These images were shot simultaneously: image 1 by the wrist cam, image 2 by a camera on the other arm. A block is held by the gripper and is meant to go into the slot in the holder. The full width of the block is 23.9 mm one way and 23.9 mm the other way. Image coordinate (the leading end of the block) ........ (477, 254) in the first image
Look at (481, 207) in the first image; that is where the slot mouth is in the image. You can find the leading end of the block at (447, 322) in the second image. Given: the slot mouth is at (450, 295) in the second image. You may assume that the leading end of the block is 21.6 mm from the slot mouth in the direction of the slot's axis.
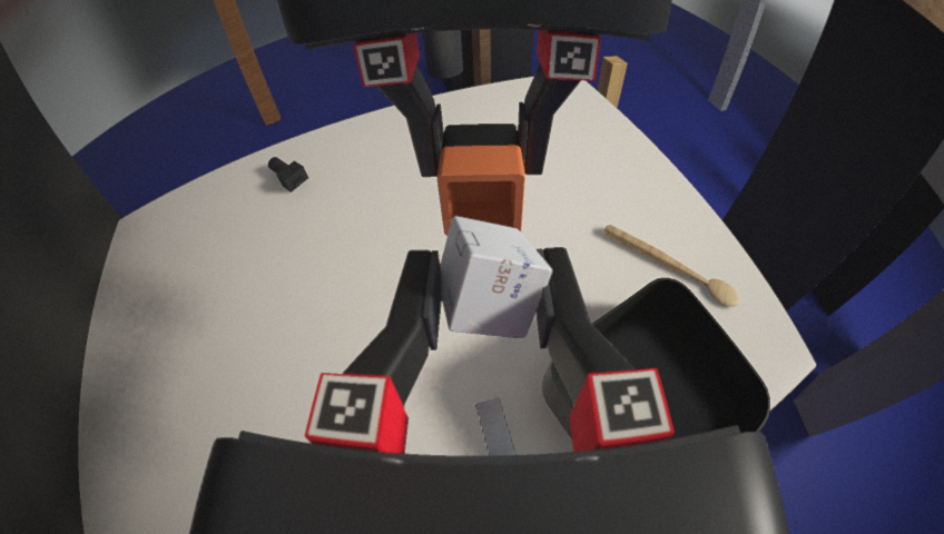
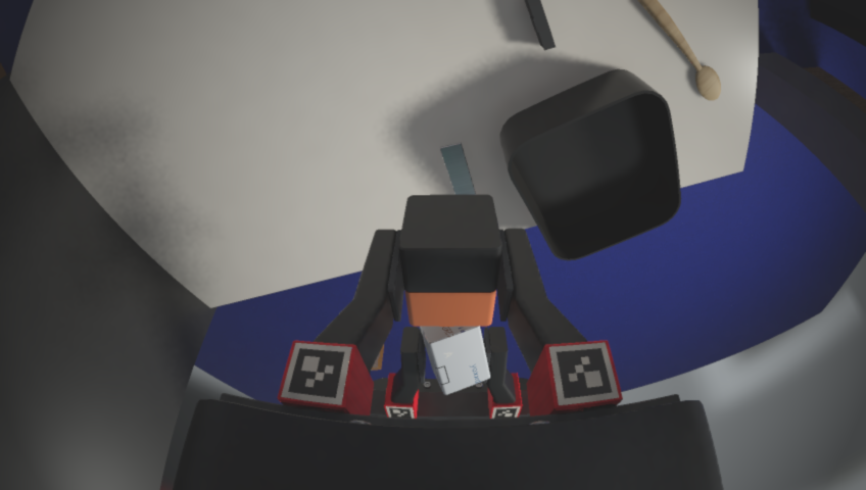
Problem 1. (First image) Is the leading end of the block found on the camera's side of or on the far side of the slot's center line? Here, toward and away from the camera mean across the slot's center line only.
far side
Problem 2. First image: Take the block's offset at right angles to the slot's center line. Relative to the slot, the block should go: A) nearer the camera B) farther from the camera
A
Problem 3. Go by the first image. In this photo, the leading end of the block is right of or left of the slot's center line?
left
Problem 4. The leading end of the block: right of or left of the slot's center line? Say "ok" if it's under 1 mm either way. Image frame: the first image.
left
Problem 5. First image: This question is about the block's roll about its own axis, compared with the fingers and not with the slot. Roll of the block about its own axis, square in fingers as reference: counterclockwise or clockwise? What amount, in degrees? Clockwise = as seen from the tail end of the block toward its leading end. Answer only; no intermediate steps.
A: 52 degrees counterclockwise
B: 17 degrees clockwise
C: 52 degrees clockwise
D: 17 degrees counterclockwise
B
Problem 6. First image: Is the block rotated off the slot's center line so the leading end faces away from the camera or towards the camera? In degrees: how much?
24 degrees away
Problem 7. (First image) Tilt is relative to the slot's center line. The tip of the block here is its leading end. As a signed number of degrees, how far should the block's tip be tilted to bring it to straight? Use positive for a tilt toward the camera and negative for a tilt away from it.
+24°
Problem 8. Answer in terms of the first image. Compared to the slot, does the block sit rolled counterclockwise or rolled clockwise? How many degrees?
20 degrees clockwise
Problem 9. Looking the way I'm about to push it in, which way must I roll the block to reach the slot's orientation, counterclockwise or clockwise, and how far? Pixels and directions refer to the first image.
Counterclockwise, 20°.
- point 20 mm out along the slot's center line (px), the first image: (482, 245)
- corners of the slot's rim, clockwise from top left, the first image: (446, 182), (516, 180), (513, 230), (451, 231)
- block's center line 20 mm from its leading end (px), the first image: (490, 281)
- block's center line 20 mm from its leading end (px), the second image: (456, 357)
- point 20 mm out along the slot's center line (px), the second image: (450, 325)
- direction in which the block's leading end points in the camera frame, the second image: [-0.24, -0.93, -0.26]
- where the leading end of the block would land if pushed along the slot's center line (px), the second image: (446, 291)
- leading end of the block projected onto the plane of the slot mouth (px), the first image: (477, 212)
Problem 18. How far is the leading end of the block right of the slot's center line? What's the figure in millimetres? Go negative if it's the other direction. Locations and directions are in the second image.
-1.6
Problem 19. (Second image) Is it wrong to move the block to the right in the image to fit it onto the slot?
No
